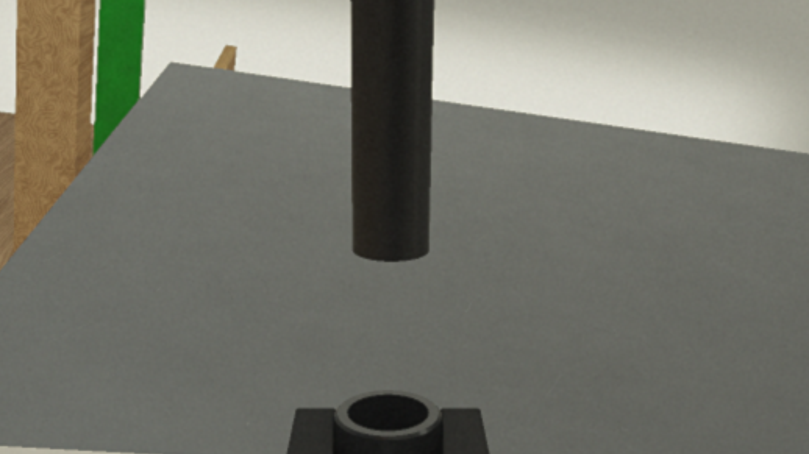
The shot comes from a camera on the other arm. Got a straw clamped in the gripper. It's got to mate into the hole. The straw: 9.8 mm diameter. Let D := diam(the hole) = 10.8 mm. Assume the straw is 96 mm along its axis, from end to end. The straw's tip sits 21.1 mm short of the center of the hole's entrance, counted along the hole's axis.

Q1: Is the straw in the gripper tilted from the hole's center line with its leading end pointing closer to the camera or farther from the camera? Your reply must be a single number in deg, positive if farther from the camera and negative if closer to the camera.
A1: 0
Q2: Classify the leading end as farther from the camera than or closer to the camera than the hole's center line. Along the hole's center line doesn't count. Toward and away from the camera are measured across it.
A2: farther
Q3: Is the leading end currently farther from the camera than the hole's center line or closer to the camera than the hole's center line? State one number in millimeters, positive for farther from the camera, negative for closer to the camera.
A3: +3.9
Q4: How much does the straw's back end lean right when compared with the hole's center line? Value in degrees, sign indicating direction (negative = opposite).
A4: 0
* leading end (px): (390, 249)
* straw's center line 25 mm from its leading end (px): (392, 47)
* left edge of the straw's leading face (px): (352, 249)
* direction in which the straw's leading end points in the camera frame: [-0.01, 0.93, 0.38]
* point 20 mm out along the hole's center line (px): (388, 267)
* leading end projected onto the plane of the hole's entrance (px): (390, 398)
